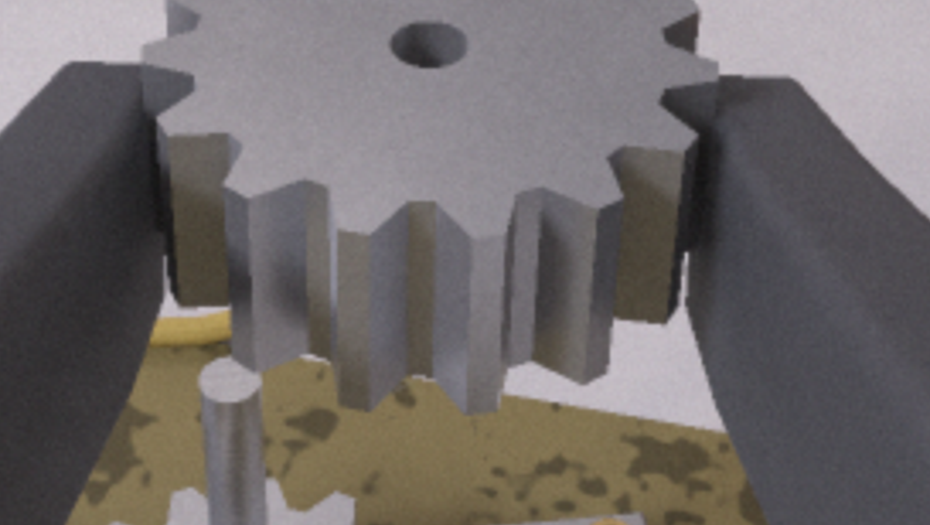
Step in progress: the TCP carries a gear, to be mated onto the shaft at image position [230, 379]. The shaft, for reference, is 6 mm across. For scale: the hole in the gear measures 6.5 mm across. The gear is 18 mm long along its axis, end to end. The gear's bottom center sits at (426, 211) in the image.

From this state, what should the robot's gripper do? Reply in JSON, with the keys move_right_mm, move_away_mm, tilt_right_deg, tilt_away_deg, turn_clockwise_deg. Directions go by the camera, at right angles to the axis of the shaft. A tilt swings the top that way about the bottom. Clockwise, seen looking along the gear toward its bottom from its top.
{"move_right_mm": -18.1, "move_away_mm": 5.3, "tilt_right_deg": 0, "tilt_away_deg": 0, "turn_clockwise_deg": 0}
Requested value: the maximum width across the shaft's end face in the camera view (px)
62 px
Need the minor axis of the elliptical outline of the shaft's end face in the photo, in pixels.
46 px
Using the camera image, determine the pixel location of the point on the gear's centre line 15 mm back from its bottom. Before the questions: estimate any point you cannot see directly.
(428, 72)
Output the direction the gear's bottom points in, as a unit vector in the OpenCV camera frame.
[-0.01, 0.85, 0.52]
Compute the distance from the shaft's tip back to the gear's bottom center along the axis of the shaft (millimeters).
25 mm
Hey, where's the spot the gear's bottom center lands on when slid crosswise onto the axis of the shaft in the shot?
(219, 176)
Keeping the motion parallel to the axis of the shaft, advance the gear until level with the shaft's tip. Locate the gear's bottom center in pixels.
(422, 415)
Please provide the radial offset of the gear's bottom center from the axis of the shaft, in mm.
19 mm
